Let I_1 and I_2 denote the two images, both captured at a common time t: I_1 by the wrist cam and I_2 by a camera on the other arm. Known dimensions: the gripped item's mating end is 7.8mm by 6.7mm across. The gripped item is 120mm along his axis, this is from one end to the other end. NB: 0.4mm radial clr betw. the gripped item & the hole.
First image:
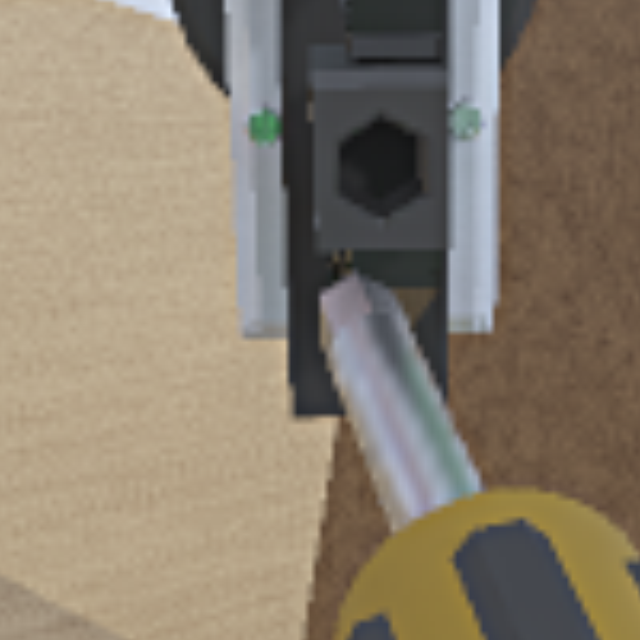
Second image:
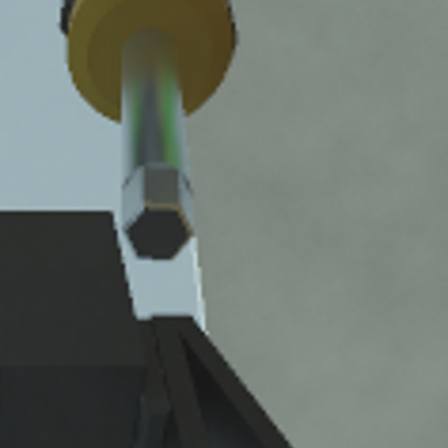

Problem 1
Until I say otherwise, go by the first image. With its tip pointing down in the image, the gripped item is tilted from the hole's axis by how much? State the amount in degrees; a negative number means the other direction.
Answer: -8
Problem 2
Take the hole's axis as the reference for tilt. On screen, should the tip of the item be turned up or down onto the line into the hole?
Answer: down
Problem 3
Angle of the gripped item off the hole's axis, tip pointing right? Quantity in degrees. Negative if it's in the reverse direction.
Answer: -8
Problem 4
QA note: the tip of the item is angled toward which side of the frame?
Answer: Left
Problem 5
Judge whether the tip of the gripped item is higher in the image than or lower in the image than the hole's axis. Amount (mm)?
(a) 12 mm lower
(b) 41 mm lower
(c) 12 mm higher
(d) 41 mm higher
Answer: a
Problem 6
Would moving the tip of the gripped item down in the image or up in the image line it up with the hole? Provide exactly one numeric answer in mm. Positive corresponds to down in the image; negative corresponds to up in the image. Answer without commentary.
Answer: -12
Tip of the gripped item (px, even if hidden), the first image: [355, 313]
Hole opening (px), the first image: [382, 170]
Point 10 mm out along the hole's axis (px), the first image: [386, 193]
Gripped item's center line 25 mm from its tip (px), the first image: [404, 429]
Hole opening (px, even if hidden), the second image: [43, 259]
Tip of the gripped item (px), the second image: [157, 234]
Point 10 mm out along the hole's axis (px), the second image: [35, 207]
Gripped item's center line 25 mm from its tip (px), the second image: [153, 144]
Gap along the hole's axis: 1 mm
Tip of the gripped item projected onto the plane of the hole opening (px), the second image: [158, 238]
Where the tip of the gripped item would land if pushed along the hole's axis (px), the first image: [354, 311]
